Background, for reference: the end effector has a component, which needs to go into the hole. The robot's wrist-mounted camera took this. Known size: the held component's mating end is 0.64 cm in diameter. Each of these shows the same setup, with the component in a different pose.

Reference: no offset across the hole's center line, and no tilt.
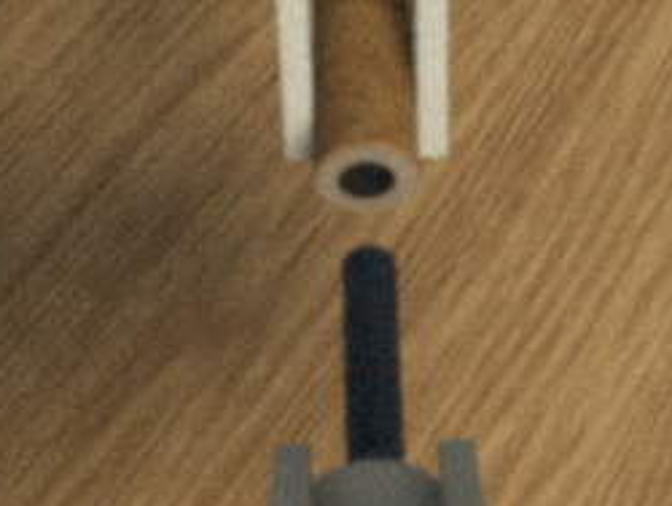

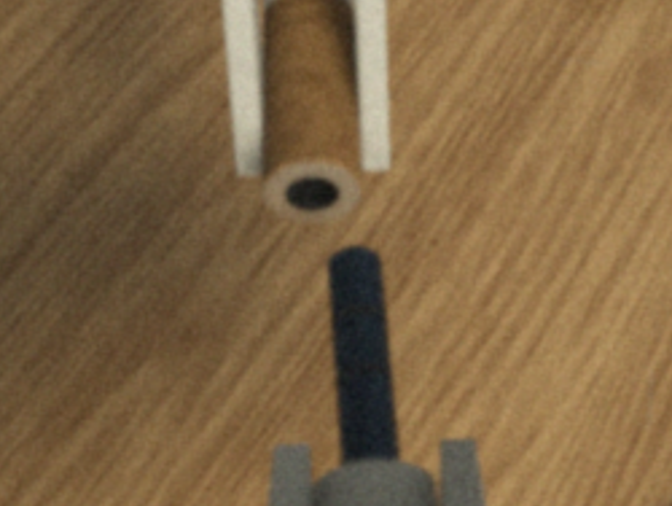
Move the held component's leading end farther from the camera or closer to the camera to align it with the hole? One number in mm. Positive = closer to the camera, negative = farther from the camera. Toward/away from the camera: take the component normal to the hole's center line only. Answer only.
-9.1
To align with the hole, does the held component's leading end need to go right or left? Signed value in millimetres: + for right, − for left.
-4.8
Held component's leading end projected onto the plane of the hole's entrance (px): (349, 145)
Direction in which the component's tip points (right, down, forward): [-0.08, -0.81, 0.58]

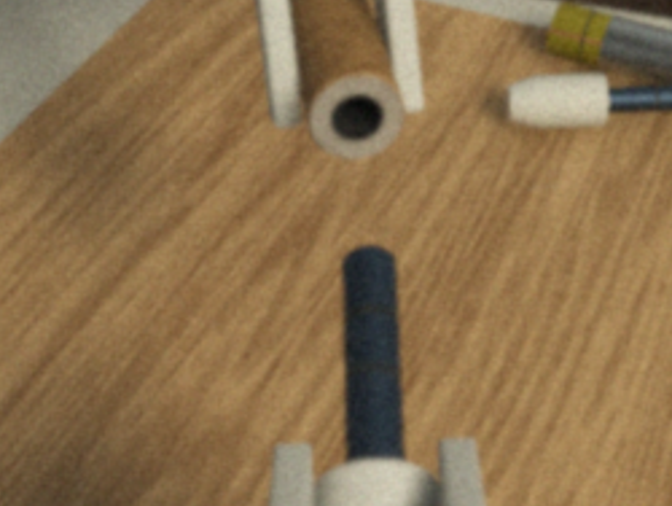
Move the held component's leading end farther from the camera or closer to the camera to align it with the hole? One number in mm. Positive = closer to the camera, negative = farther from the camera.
1.5
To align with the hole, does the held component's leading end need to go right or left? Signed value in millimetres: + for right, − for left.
3.4
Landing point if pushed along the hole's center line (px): (335, 134)
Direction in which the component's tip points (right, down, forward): [-0.04, -0.82, 0.58]
